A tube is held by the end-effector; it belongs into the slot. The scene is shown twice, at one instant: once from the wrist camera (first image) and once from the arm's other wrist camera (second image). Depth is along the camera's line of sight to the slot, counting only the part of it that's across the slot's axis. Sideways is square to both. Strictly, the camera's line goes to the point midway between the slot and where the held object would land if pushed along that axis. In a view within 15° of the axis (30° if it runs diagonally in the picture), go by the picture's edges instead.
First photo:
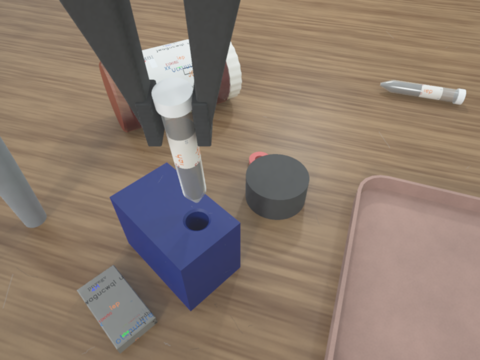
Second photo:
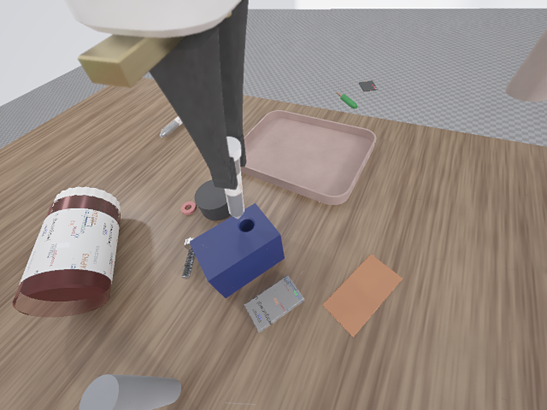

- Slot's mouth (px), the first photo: (197, 219)
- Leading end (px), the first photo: (196, 200)
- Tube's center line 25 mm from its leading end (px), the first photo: (191, 175)
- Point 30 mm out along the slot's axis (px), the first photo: (191, 183)
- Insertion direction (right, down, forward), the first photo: [0.00, 0.68, 0.73]
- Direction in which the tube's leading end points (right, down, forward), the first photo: [0.01, 0.55, 0.84]
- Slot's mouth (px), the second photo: (246, 224)
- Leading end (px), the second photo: (237, 217)
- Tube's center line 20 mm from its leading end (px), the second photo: (235, 204)
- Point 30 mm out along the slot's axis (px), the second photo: (238, 204)
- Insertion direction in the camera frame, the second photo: [0.12, 0.60, 0.79]
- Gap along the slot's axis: 10 mm
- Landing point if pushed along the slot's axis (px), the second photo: (240, 223)
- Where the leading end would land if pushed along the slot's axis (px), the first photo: (198, 211)

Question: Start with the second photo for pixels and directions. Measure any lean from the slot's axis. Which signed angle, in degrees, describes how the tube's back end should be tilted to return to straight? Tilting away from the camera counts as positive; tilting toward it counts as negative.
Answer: +6°

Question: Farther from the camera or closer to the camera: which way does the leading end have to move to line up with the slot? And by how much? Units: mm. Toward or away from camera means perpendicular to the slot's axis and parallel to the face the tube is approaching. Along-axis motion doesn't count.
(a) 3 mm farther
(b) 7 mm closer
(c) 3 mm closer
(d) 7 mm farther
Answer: c

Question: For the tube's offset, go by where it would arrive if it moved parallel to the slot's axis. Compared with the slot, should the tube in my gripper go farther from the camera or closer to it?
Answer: It should go closer to the camera.

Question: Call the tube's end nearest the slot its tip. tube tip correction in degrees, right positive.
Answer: 8

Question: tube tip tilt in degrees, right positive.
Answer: -8

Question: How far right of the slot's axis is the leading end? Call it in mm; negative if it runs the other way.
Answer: -5
